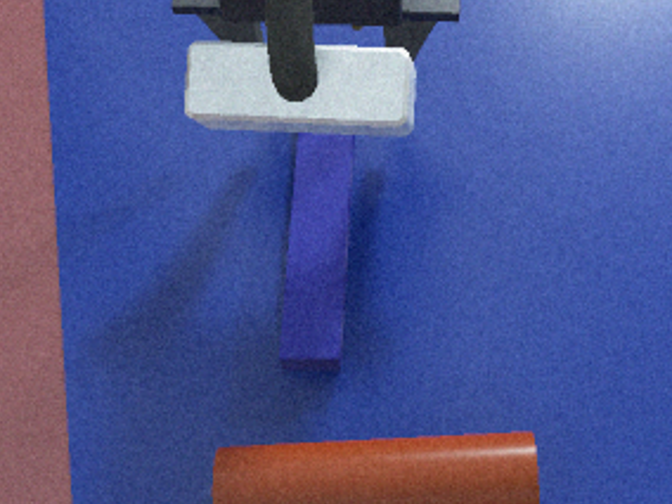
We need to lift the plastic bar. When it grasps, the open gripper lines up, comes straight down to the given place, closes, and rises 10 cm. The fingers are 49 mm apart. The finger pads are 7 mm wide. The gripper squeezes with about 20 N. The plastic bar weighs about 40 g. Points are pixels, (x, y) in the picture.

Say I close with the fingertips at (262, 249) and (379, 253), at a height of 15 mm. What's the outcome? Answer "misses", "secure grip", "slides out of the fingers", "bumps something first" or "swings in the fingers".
misses
